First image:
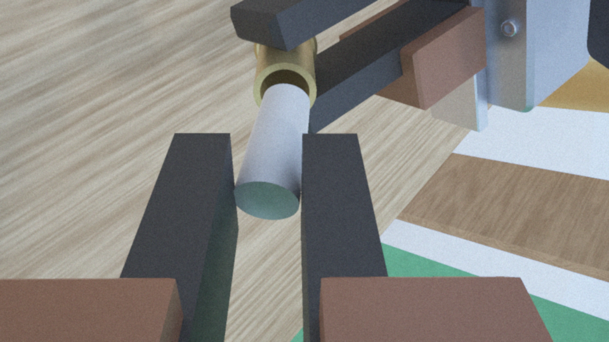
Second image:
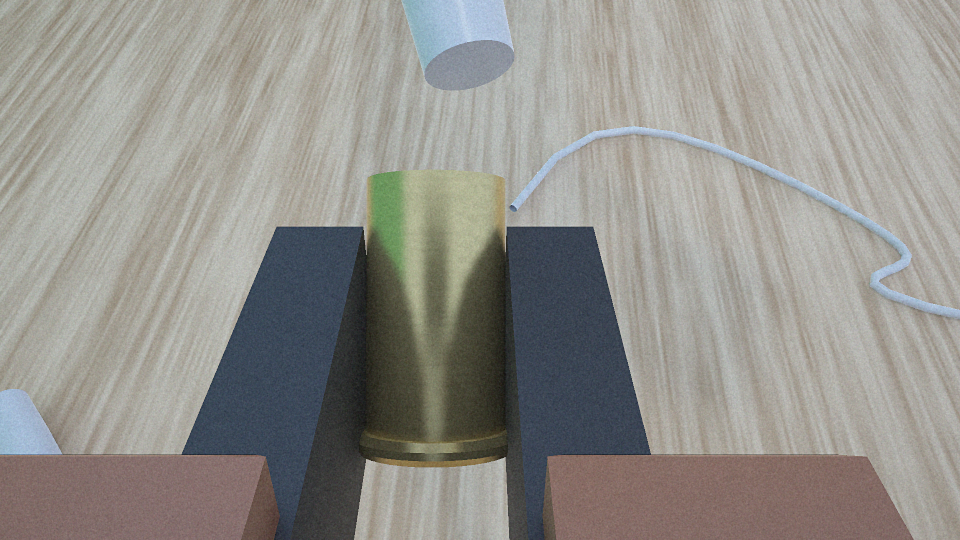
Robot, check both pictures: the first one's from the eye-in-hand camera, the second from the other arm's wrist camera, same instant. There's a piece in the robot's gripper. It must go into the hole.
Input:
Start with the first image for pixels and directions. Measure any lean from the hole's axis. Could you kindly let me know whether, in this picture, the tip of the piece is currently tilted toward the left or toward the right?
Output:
The tip is tilted toward the right.
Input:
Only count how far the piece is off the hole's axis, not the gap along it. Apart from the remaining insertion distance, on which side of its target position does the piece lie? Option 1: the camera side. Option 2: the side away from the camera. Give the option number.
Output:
1
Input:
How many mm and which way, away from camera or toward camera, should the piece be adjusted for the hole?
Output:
3.9 mm away from the camera.
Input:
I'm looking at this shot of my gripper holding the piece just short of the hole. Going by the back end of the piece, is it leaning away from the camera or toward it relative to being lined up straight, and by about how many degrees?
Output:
Away from the camera, 16°
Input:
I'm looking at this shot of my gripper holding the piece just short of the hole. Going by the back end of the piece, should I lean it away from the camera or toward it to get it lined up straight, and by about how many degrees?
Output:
Toward the camera, 16°
